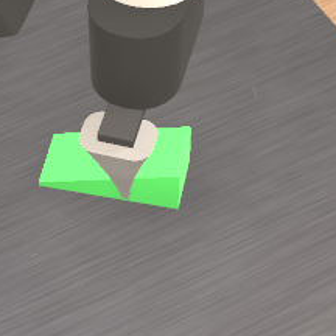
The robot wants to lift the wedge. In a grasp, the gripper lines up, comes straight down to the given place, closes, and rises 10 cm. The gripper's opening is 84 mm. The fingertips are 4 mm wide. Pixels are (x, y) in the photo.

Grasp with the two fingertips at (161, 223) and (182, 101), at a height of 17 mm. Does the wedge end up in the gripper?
Yes.
